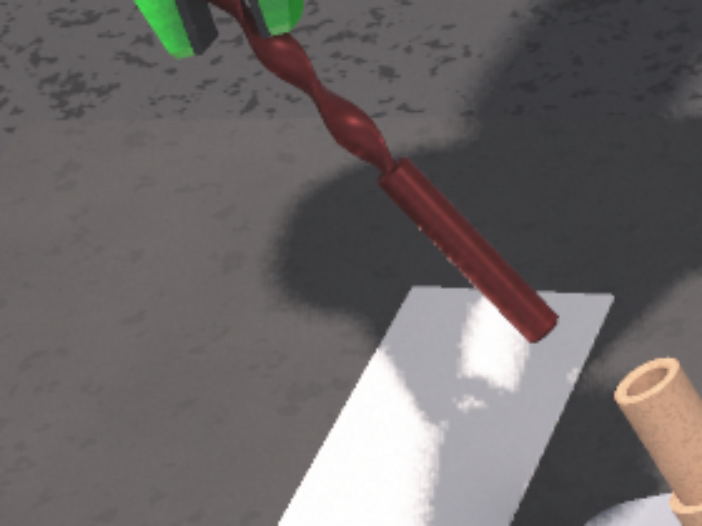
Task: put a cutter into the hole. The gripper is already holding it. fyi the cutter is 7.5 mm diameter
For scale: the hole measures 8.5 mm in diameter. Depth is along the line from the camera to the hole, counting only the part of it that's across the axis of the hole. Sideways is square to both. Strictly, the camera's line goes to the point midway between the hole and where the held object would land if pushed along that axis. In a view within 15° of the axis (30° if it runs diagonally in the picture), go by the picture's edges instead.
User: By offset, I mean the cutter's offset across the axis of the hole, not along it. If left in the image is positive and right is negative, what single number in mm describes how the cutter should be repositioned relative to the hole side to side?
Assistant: -11 mm
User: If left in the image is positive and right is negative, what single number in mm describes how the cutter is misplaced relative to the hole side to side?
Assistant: +11 mm
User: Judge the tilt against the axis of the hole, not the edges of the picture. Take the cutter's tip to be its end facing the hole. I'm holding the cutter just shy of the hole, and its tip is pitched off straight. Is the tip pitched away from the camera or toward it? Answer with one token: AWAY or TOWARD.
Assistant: TOWARD
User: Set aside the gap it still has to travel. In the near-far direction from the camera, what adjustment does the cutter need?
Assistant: Move it nearer the camera.
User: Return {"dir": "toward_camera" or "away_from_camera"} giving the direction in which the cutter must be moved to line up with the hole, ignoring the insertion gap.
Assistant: {"dir": "toward_camera"}
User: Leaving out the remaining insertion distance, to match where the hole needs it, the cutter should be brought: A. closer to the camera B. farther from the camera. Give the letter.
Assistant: A
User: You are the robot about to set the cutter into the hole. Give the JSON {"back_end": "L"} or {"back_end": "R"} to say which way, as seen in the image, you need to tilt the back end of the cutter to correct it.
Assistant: {"back_end": "R"}
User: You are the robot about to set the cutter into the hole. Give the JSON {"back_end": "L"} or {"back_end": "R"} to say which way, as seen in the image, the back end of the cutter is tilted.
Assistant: {"back_end": "L"}
